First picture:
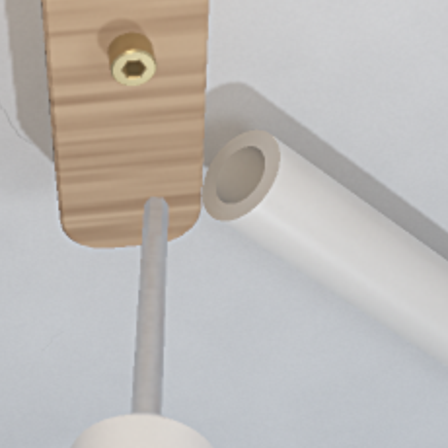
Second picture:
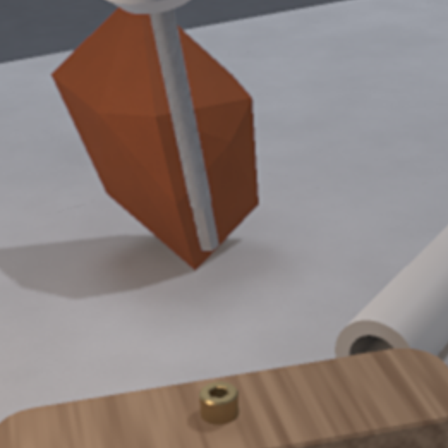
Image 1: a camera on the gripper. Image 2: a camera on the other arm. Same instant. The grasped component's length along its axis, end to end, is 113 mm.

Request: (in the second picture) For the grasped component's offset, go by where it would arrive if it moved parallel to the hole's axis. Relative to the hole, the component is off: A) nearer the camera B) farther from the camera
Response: A
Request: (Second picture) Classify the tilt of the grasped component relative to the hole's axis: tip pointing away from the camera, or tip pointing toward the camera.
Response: away
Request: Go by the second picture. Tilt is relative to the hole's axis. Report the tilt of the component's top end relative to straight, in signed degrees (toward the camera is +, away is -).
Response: +11°
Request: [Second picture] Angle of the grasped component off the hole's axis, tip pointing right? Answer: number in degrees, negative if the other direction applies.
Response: +7
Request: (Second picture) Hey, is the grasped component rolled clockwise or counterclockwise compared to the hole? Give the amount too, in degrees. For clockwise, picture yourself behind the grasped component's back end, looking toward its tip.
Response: clockwise, 2°
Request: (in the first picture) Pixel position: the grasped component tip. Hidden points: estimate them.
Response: (156, 204)
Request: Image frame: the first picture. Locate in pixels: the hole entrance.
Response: (133, 69)
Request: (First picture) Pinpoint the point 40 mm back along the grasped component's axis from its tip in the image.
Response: (147, 392)
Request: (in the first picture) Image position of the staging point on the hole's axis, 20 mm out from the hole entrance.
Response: (148, 142)
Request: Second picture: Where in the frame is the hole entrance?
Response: (218, 392)
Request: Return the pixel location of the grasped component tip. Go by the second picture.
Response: (209, 245)
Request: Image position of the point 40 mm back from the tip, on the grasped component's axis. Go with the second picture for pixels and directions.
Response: (169, 49)
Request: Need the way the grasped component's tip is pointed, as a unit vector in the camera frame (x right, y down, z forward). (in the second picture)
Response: [0.16, 0.66, 0.73]
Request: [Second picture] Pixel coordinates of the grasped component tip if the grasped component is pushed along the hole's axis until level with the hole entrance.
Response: (218, 394)
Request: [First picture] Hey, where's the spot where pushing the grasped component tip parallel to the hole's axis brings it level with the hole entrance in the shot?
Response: (129, 68)
